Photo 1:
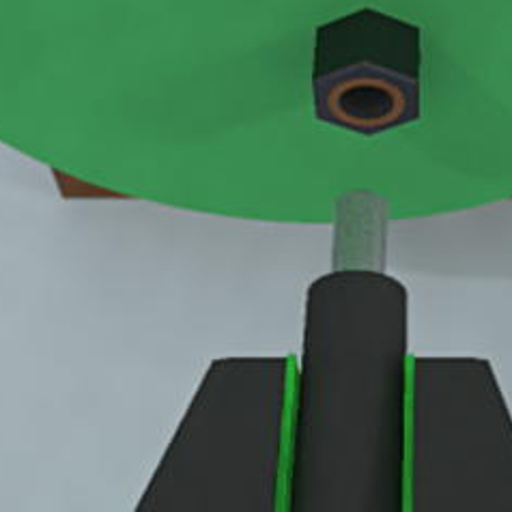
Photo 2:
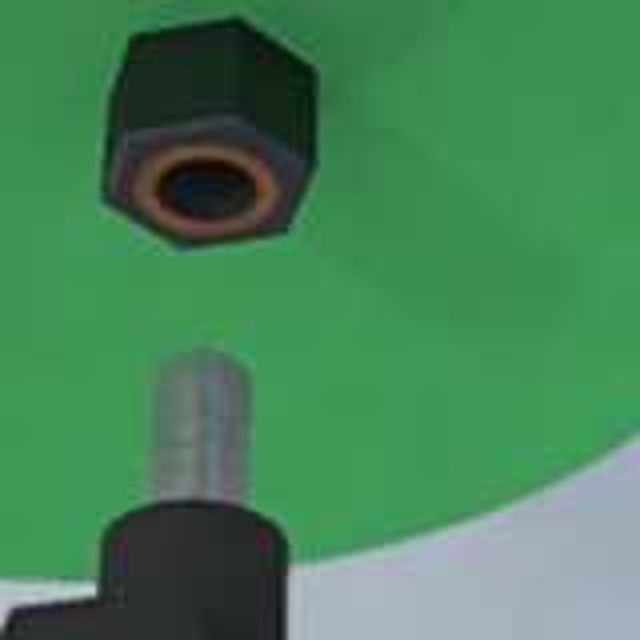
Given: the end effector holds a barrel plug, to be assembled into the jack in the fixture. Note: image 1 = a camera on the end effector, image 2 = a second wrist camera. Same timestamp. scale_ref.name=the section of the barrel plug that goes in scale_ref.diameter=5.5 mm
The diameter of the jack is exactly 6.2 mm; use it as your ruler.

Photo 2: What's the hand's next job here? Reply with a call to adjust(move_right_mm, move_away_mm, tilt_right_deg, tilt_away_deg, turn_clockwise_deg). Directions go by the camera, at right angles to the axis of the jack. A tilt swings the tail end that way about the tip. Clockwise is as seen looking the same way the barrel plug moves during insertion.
adjust(-0.2, 0.1, 0, 0, 0)
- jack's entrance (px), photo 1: [366, 102]
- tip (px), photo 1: [361, 199]
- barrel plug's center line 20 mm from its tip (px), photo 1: [353, 384]
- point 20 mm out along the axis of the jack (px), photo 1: [358, 263]
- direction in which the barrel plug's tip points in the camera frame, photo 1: [0.00, -0.73, 0.68]
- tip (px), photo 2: [202, 368]
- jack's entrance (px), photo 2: [207, 190]
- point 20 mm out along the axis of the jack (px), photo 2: [193, 489]
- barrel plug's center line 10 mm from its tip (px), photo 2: [195, 530]
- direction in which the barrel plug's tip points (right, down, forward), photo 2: [0.00, -0.73, 0.68]
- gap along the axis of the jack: 12 mm
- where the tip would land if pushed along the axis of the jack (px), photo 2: [210, 189]
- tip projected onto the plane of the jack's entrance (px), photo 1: [366, 103]
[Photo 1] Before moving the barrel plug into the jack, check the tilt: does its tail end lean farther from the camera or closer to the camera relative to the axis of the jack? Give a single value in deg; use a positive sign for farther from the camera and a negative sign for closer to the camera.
0
